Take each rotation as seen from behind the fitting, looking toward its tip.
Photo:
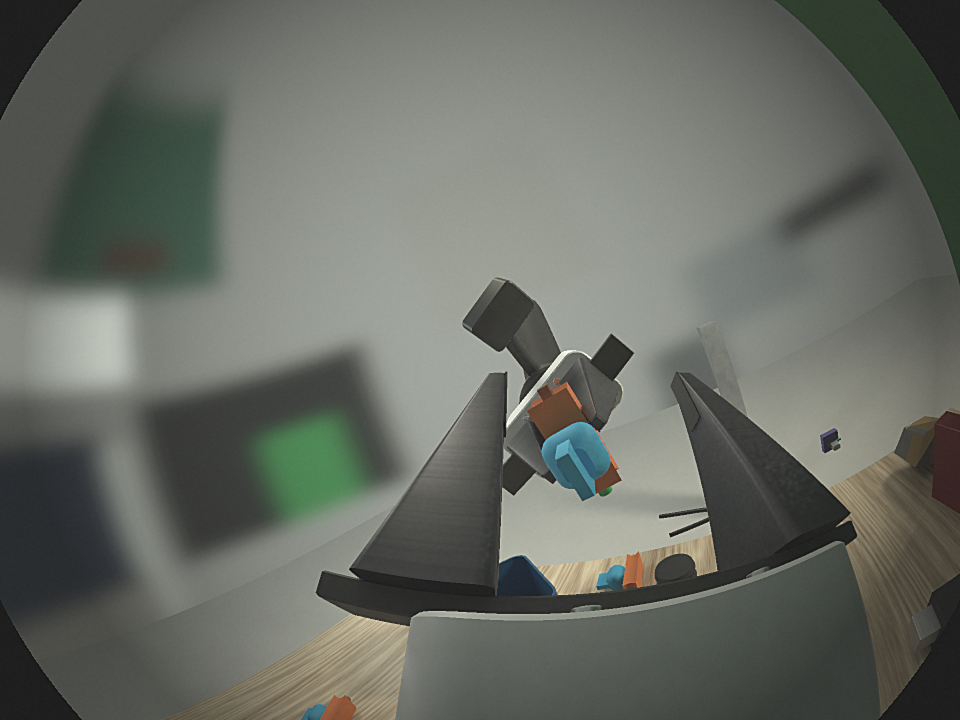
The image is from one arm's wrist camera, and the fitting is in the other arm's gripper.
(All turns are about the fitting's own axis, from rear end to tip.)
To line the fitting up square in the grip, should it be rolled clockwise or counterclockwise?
clockwise
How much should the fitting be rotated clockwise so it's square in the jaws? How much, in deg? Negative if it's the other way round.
+19
